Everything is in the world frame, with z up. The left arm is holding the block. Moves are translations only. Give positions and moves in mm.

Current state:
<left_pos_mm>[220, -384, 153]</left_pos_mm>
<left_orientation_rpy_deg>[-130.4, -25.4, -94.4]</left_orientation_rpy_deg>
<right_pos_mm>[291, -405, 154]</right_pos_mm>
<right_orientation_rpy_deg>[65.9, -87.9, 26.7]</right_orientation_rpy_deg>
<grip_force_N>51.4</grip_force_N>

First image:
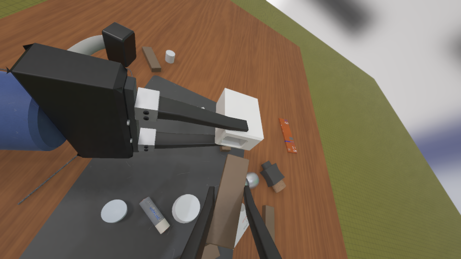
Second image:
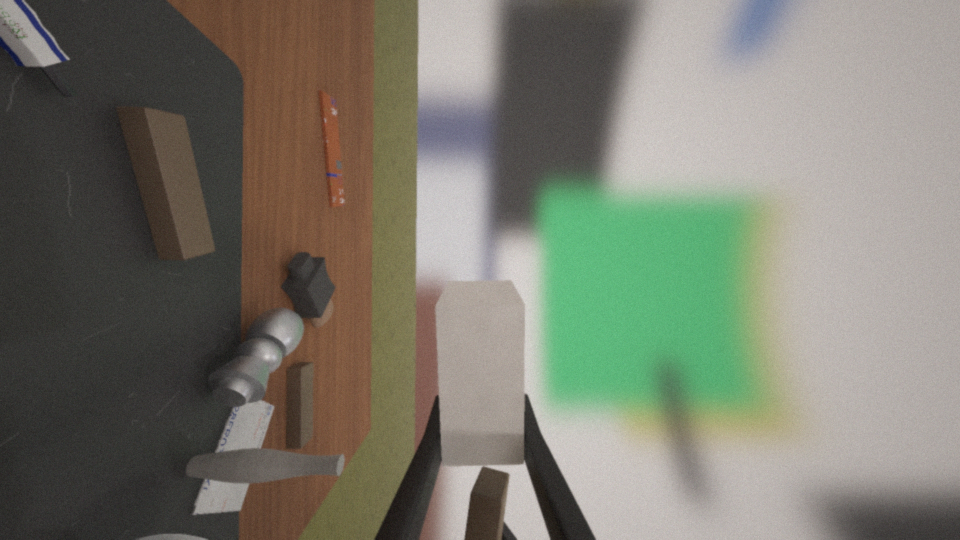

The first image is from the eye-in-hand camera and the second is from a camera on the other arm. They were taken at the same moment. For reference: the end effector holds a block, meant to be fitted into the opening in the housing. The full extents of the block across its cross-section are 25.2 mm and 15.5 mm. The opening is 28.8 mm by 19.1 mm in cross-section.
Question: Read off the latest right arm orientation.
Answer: [65.9, -87.9, 26.7]
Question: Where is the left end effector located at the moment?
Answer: [220, -384, 153]
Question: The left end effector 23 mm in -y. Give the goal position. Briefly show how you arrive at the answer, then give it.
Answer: Now at [220, -384, 153]
Move by [0, -23, 0]
x: 220 + 0 = 220
y: -384 - 23 = -407
z: 153 + 0 = 153
So: [220, -407, 153]
